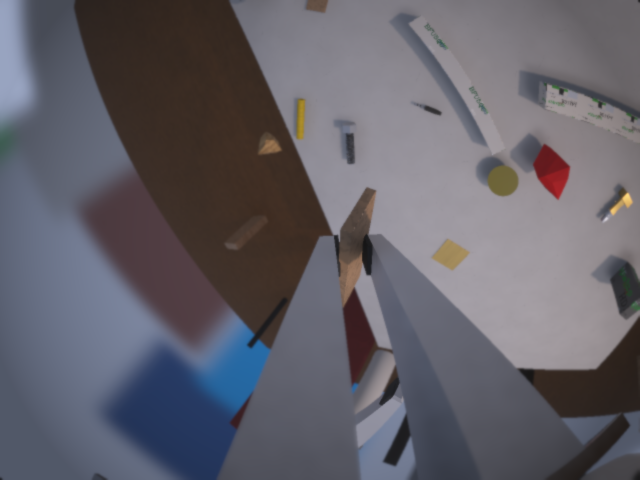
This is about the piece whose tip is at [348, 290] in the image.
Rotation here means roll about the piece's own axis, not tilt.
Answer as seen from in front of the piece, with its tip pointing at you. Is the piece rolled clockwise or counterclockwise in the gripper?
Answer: Counterclockwise
